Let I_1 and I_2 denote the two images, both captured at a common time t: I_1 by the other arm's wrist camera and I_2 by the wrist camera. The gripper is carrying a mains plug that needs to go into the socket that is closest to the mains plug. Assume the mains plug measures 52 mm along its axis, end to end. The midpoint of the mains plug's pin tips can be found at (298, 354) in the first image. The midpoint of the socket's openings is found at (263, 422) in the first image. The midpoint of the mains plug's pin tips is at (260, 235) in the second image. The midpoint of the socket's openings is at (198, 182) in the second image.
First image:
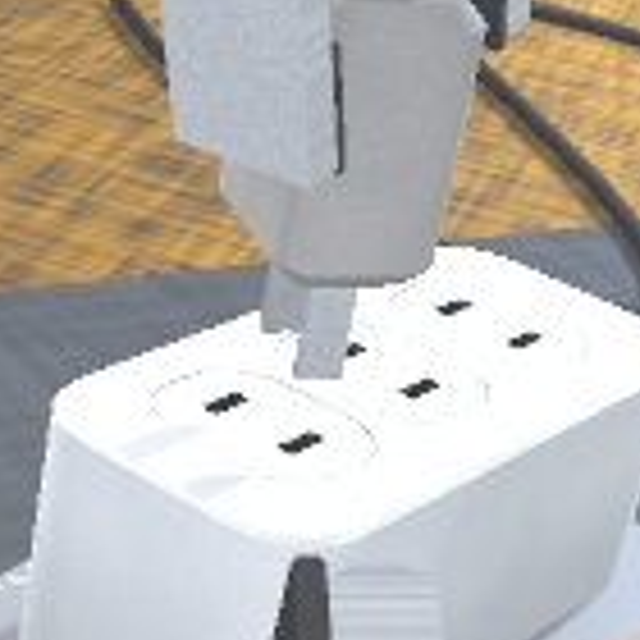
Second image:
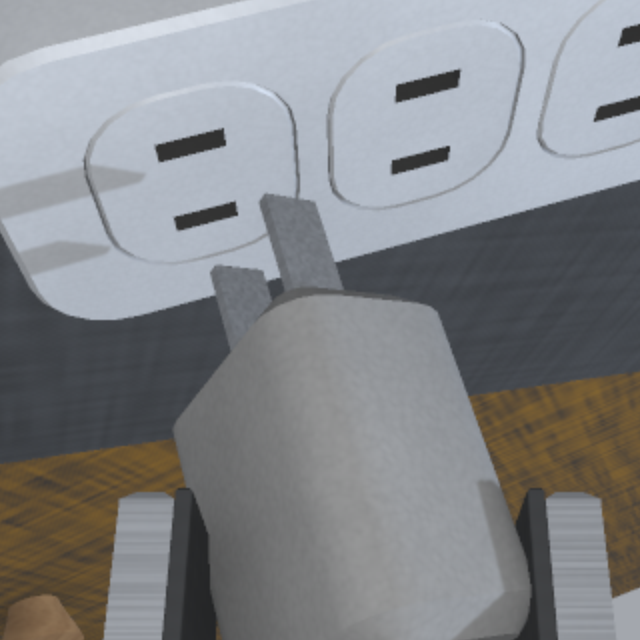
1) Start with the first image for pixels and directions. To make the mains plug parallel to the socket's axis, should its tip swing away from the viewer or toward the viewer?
toward

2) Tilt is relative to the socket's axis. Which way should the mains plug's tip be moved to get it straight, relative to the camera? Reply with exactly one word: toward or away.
toward

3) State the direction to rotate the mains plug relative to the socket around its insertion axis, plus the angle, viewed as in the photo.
counterclockwise, 31.8°

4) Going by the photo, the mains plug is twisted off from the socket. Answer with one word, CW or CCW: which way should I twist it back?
CCW

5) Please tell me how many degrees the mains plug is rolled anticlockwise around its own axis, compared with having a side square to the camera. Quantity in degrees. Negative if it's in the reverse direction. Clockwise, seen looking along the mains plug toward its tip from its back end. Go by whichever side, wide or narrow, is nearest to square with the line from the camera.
25.2

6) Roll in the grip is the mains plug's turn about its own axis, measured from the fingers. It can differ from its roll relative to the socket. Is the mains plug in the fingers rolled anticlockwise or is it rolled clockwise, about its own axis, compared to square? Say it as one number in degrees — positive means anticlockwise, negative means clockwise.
-32.4

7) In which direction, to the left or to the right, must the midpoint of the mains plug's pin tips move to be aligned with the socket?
left

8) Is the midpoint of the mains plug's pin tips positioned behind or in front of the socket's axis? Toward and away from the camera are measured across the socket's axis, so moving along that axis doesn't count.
behind

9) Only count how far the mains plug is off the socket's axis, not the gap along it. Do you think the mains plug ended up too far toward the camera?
No

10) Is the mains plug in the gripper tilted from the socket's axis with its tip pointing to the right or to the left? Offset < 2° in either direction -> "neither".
neither
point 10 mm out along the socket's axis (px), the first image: (277, 355)
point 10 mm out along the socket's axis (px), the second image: (221, 253)
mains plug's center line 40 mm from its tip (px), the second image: (357, 566)
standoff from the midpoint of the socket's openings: 8.9 mm
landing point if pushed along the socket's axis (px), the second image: (238, 173)
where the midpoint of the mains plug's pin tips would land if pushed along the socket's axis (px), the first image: (286, 414)
